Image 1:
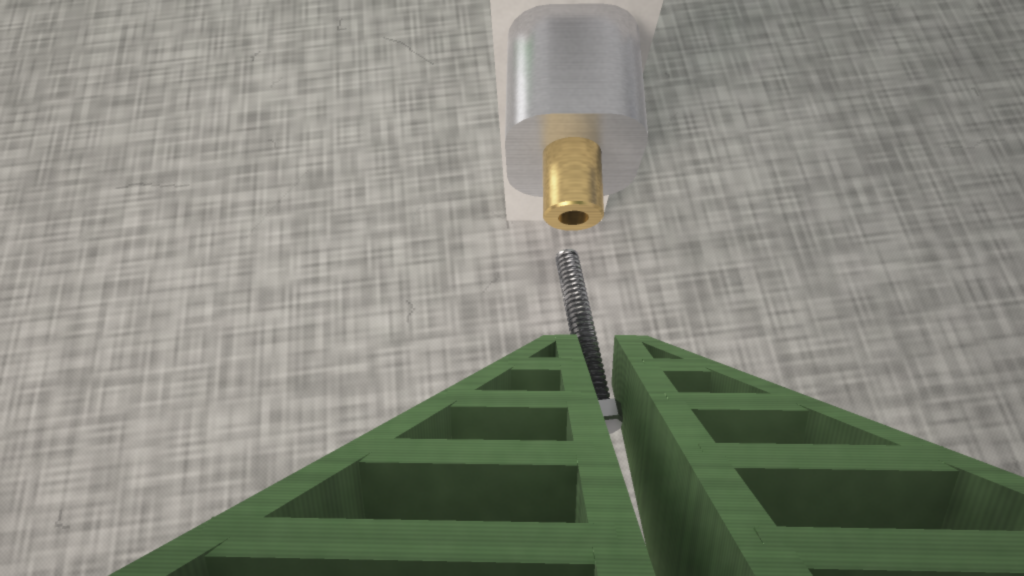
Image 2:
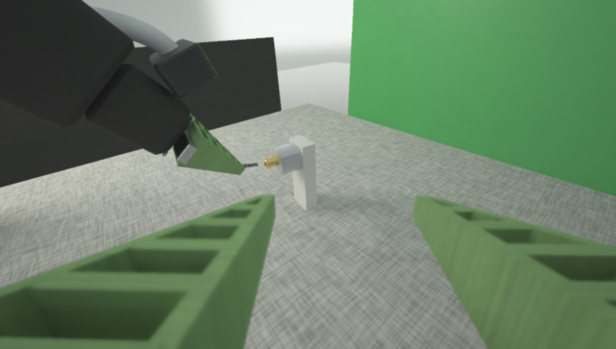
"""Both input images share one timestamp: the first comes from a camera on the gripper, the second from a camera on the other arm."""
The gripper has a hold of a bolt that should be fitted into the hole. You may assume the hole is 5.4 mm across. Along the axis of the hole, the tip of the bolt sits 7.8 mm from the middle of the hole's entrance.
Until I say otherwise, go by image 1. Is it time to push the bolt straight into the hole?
Not yet. Tilt the bolt's rear end 9° to the left and 14° away from the viewer, pivoting on its tip. Move the bolt 1 mm to the right and 2 mm away from the viewer. Then push it straight in.
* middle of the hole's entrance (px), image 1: (573, 218)
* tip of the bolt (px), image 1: (566, 255)
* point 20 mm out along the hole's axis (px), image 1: (576, 328)
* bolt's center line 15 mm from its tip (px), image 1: (582, 332)
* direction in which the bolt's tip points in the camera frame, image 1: [-0.11, -0.81, 0.58]
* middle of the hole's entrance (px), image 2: (265, 164)
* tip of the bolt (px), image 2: (257, 164)
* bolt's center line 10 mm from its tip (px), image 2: (248, 165)
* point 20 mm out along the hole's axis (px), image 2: (246, 169)
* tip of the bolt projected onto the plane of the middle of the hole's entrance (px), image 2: (264, 162)
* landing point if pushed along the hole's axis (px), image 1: (565, 213)
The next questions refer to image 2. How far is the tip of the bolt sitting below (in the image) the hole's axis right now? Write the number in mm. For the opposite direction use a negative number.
-2
